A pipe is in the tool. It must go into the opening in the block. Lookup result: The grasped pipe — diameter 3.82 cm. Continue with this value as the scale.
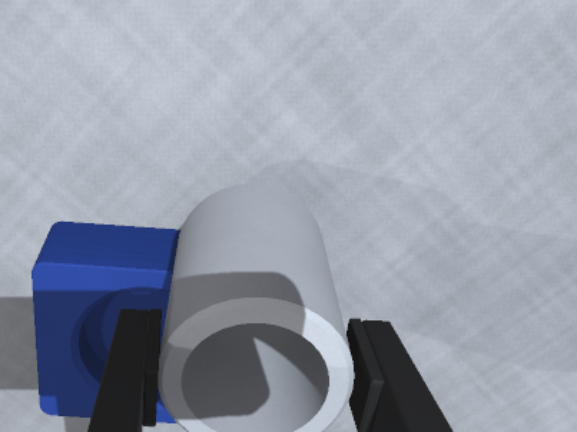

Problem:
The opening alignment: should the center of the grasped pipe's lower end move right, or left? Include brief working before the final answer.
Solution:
Leading end at (249, 252), opening at (146, 352)
Gap along the axis ≈ 0.9 mm
Pushed straight in, it lands at (249, 250)
Its miss has a component of 100.2 px right
Scale that way ≈ 3.6 px/mm
Offset = 100.2 / 3.6 = 27.8 mm
=> Left

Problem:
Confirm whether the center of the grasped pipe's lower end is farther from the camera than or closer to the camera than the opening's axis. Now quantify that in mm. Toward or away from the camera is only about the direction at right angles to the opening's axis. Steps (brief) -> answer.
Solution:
Leading end at (249, 252), opening at (146, 352)
Gap along the axis ≈ 0.9 mm
Pushed straight in, it lands at (249, 250)
Its miss has a component of 104.1 px closer to the camera
Scale that way ≈ 3.05 px/mm
Offset = 104.1 / 3.05 = 34.1 mm
=> Closer, 34.1 mm

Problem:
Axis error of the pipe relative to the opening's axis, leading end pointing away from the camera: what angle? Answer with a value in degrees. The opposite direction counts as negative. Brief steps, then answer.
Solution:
Leading end at (249, 252)
50 mm back along its center line: (253, 365)
If it were straight, that would be at (262, 367)
The difference has a component of 1.5 px closer to the camera
At about 3.99 px/mm, that's 1.5 / 3.99 = 0.4 mm
Its rear end leans asin(0.4 / 50) = 0° that way
=> 0
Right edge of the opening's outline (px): (215, 354)
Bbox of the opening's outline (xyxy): [77, 293, 215, 404]
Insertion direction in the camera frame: [0.02, -0.52, 0.85]
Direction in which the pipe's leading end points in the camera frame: [0.06, -0.51, 0.86]
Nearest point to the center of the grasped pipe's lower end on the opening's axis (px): (146, 353)
